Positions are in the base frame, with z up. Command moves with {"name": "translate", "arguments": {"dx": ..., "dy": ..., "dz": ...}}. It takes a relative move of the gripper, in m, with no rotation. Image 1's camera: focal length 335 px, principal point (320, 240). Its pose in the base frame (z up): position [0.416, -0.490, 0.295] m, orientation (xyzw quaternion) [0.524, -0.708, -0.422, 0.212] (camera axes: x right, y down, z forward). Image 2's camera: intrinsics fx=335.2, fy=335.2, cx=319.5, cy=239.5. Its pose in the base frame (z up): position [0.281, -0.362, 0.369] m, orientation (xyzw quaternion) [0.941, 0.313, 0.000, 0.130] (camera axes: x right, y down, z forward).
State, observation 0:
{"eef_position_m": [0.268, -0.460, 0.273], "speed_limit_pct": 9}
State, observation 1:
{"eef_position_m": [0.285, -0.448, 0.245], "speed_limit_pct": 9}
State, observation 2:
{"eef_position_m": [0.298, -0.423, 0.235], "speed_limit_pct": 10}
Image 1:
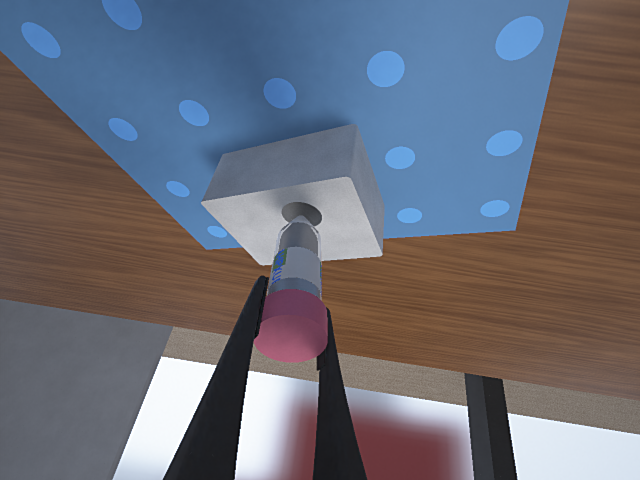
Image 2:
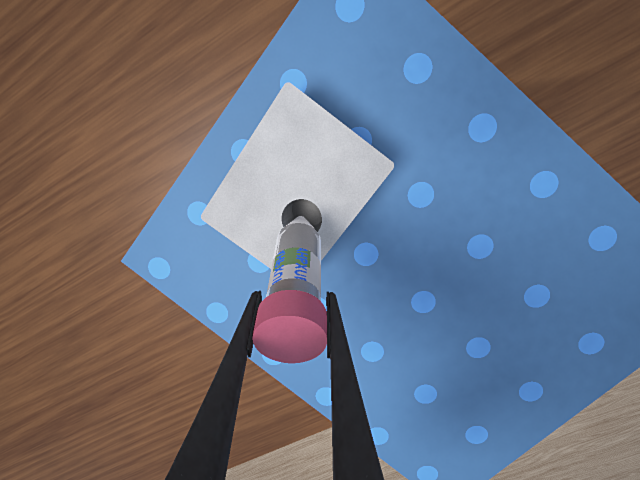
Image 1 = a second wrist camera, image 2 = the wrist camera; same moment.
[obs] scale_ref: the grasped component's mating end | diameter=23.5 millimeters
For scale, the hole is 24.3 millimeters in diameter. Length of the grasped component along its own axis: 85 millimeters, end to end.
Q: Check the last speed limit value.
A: 10%
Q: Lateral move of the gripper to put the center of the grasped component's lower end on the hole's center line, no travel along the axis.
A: {"name": "translate", "arguments": {"dx": 0.000, "dy": 0.000, "dz": 0.000}}
